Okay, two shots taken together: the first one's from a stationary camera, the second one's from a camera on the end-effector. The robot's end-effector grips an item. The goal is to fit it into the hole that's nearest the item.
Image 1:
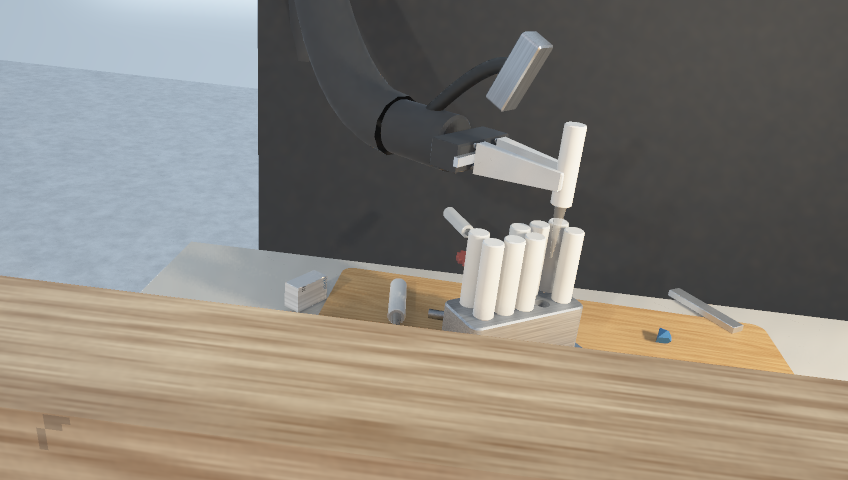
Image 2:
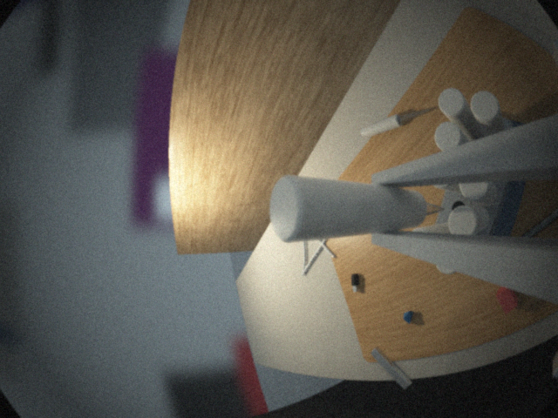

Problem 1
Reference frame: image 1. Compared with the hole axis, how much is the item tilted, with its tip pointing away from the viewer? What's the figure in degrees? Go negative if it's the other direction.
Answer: 0

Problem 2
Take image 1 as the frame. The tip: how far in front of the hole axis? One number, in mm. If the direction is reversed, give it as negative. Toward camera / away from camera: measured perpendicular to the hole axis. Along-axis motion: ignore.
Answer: -0.1

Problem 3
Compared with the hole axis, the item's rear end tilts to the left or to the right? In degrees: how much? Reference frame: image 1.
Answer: 0°
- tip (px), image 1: (550, 257)
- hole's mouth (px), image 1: (542, 303)
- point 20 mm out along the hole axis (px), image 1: (545, 284)
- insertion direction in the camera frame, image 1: [-0.09, 0.91, 0.40]
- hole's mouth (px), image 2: (458, 209)
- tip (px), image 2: (443, 208)
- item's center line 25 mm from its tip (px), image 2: (430, 208)
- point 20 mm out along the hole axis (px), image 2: (453, 209)
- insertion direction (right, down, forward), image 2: [0.90, 0.00, 0.43]
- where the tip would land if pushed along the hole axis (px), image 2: (458, 209)
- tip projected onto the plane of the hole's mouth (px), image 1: (542, 303)
